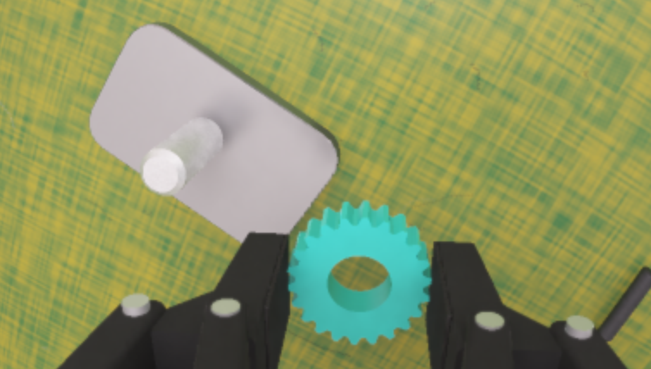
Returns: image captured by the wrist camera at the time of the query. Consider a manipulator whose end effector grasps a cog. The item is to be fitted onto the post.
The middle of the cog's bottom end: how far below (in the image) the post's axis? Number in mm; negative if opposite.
13.3
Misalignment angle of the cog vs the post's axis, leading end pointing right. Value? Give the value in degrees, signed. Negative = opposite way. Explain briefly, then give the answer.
Leading end at [360, 264]
10 mm back along its center line: [359, 286]
If it were straight, that would be at [354, 286]
The difference has a component of 4.7 px right
At about 4.86 px/mm, that's 4.7 / 4.86 = 1.0 mm
Its rear end leans asin(1.0 / 10) = 6° that way, so its leading end points left
Final answer: -6
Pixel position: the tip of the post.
[160, 174]
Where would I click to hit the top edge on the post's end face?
[158, 156]
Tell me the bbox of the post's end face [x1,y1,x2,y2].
[143, 156, 177, 192]
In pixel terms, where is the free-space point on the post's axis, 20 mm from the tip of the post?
[125, 205]
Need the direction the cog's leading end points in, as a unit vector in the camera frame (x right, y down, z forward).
[0.07, -0.48, 0.87]
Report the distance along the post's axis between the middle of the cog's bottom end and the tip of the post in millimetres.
14.3 mm
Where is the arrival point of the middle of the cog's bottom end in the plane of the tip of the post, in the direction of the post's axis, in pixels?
[367, 237]
